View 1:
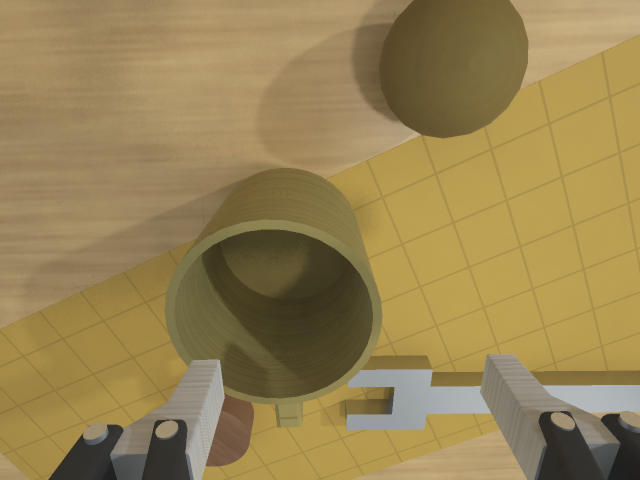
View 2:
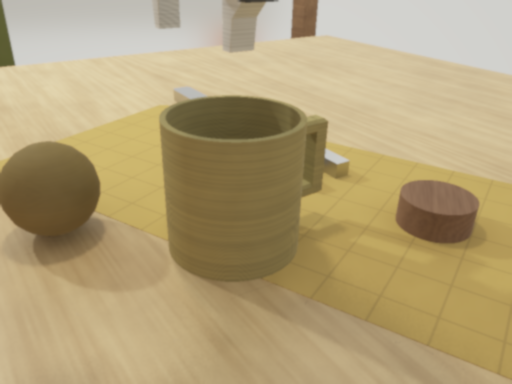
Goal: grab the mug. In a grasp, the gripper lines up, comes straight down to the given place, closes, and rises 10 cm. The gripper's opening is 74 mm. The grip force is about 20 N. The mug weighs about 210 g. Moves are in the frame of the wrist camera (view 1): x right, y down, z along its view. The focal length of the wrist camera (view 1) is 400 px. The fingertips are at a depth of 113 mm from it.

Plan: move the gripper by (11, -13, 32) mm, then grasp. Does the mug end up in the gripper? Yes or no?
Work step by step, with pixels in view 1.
Open fingertips: (272, 314) and (476, 310)
Their height above the table: 87 mm
Way in: clear.
Between the pads: nothing. They close 4 mm short of it.
Answer: No

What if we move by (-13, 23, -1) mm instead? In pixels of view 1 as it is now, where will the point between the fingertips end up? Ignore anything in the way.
(308, 458)

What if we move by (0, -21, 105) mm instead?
(337, 272)

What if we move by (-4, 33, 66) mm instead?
(331, 400)

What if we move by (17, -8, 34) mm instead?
(390, 324)
